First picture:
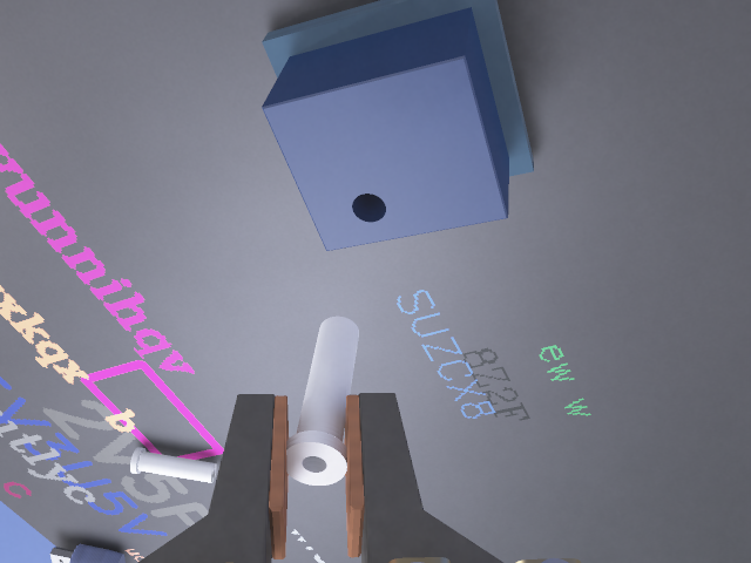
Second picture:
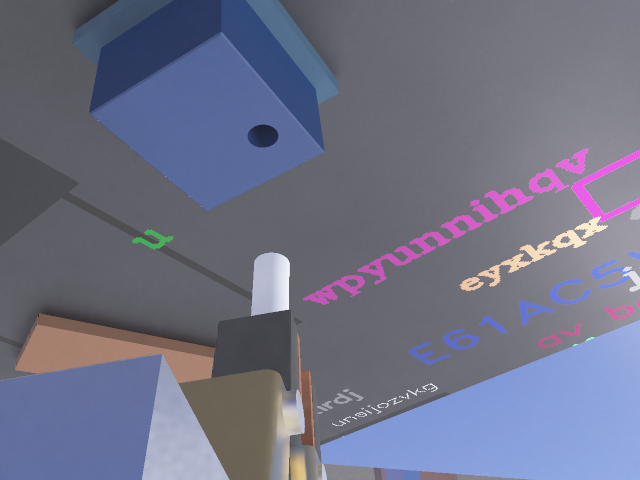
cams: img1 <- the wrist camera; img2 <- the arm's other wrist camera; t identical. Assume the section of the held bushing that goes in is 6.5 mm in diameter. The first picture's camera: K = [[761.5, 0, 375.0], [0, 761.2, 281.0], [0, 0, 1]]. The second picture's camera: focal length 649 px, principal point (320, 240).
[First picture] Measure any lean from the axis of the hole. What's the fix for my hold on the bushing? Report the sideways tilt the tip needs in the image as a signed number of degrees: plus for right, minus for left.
3°
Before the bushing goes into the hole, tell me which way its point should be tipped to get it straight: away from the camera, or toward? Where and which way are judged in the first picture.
Toward
